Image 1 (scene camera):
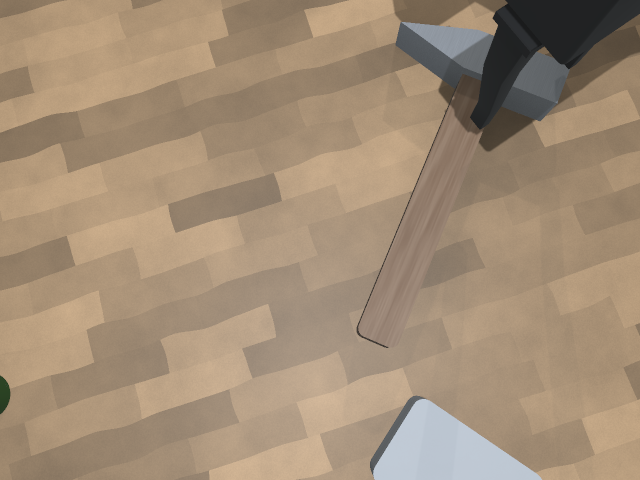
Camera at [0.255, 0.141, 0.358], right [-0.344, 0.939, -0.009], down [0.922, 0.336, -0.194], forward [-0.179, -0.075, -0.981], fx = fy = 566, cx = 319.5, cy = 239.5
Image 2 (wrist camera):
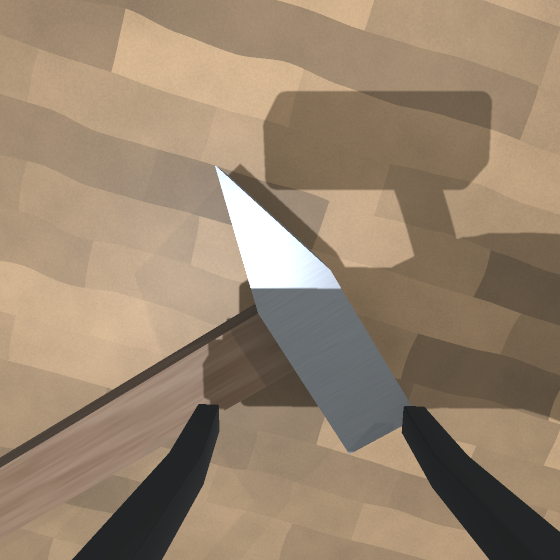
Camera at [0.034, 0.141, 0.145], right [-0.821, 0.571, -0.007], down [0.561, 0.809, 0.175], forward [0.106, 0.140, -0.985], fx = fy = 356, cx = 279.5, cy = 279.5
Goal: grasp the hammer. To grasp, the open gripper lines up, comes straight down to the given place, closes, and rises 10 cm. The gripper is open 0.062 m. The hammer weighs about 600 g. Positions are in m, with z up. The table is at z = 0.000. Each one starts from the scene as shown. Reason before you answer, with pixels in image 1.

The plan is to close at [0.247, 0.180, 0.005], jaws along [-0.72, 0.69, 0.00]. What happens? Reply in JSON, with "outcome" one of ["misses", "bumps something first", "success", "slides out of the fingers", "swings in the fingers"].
Open fingertips: [345, 384] and [435, 338]
Their height above the table: 0.005 m
Way in: clear.
Between the pads: nothing. They close 0.002 m to the side of it.
Answer: {"outcome": "misses"}

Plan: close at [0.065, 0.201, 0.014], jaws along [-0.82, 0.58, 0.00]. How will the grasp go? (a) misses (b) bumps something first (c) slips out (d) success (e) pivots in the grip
Open fingertips: [475, 130] and [550, 79]
Their height above the table: 0.014 m
Way in: a finger hits the hammer at [563, 74].
Answer: b
